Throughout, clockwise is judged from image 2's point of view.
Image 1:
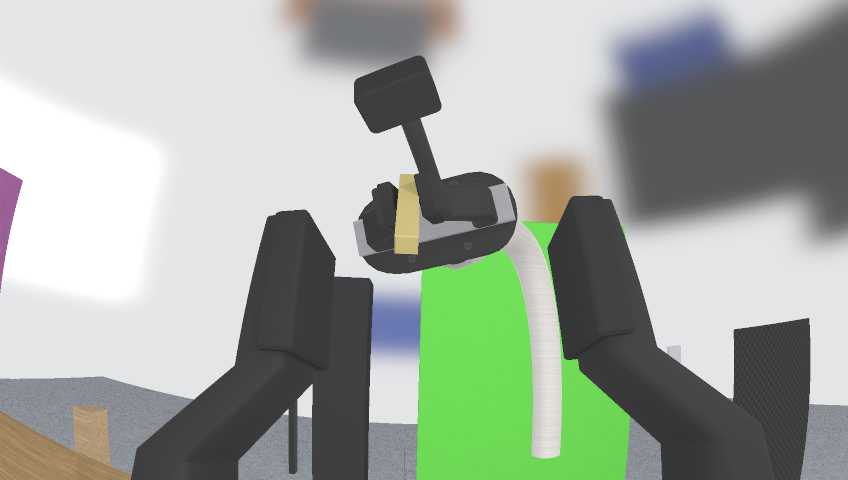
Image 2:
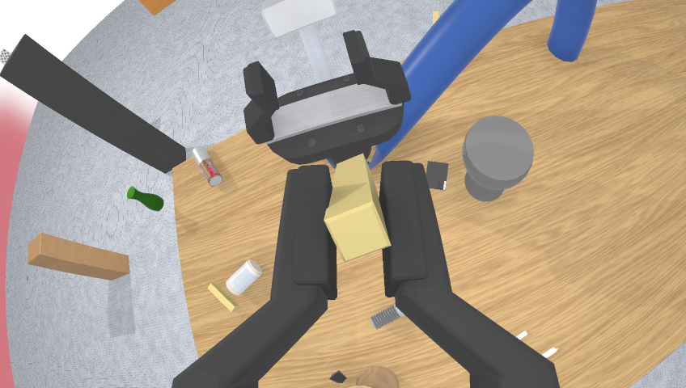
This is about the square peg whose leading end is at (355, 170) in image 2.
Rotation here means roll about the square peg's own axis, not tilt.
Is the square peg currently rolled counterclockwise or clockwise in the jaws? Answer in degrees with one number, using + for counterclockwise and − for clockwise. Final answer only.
20
